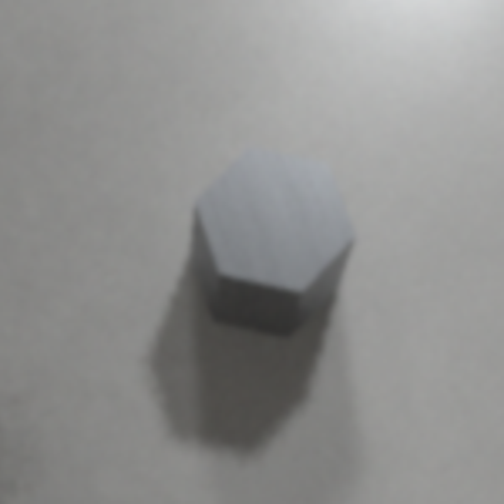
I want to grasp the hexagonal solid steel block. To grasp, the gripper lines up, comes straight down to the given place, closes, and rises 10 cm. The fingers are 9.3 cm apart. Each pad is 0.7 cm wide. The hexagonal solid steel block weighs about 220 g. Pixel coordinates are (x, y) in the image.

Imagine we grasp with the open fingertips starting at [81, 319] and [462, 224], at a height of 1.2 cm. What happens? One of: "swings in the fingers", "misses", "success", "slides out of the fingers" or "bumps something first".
success
